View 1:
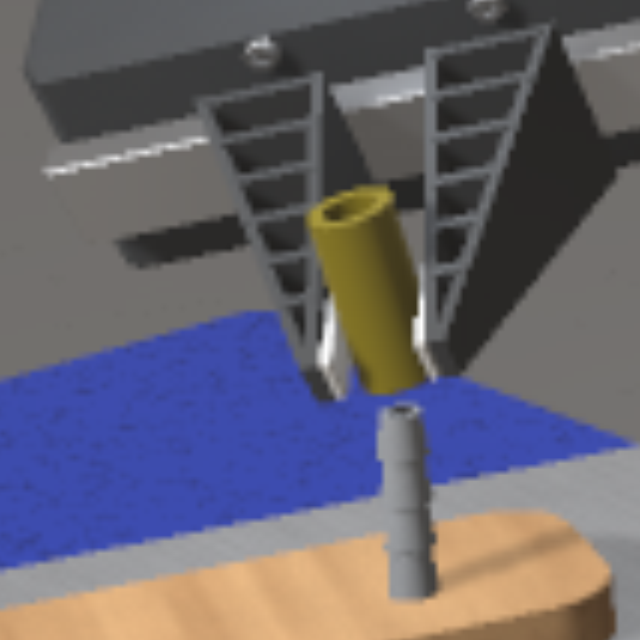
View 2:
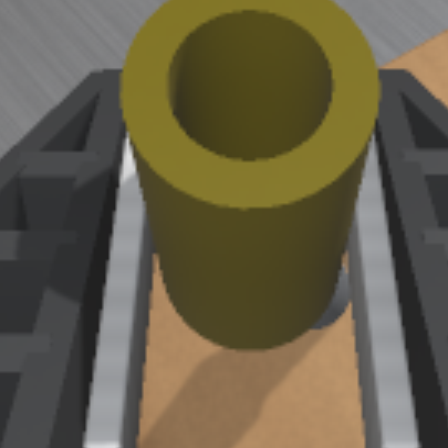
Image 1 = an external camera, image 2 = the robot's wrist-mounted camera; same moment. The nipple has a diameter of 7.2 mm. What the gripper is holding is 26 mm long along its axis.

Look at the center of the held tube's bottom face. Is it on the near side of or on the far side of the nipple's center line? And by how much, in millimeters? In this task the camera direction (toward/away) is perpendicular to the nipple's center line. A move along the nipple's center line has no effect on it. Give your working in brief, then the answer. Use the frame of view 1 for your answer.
View 1: leading end at (402, 374), nipple at (399, 411)
View 2: leading end at (250, 257), nipple at (267, 244)
Let g be the gap along the axis, d the offset away from view 1's camera, and s the offset to the right in view 1
s ≈ 0.8 mm
In view 1 it looks 4.9 mm out along the axis: 0.95 g + 0.32 d = 4.9
In view 2 it looks 0.2 mm out along the axis: 0.22 g - 0.84 d + 0.5 s = 0.2
Solving: g = 4.7 mm, d = 1.5 mm
So: 1.5 mm to the far side
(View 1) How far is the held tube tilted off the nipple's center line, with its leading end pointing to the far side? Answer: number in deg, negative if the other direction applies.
6
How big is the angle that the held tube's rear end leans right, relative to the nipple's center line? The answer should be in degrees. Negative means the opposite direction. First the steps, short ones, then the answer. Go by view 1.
Leading end at (402, 374)
20 mm back along its center line: (361, 245)
If it were straight, that would be at (391, 234)
The difference has a component of 30.9 px left
At about 7.44 px/mm, that's 30.9 / 7.44 = 4.2 mm
Its rear end leans asin(4.2 / 20) = 12° that way, so its leading end points right
So: -12
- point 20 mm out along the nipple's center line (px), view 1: (388, 271)
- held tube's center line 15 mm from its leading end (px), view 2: (250, 171)
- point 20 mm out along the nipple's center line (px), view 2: (207, 185)
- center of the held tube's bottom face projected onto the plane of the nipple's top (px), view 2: (262, 267)
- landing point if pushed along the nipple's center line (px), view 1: (405, 407)
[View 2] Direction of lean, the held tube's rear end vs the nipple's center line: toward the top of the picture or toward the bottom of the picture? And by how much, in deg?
9 degrees up
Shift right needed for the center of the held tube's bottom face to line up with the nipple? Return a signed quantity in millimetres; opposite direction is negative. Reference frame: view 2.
0.4
